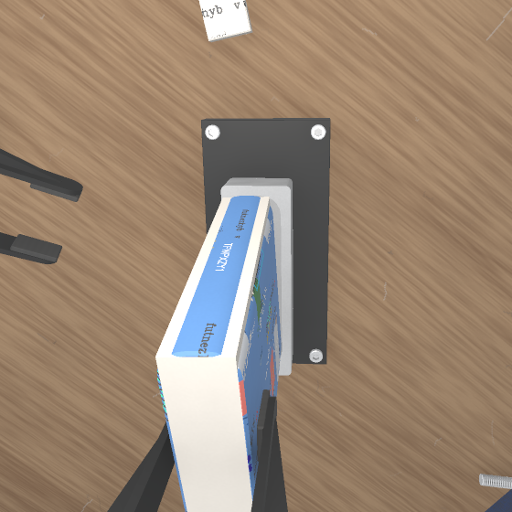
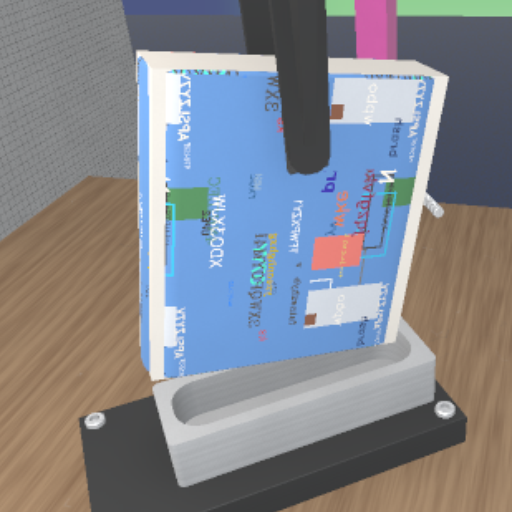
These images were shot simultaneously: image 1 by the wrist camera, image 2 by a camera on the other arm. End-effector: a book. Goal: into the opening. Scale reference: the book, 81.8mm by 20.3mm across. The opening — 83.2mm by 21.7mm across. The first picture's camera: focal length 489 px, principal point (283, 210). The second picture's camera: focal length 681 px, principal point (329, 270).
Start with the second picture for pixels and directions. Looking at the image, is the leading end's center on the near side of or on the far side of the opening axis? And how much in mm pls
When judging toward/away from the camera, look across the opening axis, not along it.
near side, 2 mm
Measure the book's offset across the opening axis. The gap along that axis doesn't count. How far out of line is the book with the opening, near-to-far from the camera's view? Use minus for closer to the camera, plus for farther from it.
-2 mm
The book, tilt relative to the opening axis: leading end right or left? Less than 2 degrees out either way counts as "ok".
left
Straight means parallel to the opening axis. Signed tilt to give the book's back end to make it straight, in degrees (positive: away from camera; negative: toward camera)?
-3°
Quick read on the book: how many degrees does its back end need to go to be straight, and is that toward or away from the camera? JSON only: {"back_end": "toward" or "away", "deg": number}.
{"back_end": "toward", "deg": 3}
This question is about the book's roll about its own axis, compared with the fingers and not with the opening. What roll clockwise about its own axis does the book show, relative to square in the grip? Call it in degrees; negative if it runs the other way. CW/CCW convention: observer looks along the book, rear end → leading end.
-2
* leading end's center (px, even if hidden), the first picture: (253, 283)
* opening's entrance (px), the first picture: (257, 285)
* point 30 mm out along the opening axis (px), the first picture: (249, 314)
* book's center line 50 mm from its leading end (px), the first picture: (236, 368)
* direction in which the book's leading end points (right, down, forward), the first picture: [0.06, -0.43, 0.90]
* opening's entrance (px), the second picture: (295, 372)
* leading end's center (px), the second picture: (271, 343)
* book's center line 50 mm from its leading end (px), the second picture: (285, 200)
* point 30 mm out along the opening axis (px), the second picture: (287, 299)
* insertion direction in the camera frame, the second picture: [0.06, 0.84, 0.54]
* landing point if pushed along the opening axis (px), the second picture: (276, 377)
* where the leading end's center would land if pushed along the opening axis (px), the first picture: (257, 270)
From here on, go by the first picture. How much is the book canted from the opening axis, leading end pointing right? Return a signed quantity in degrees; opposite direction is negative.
-3
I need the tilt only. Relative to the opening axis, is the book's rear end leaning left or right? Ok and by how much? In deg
right, 3 degrees
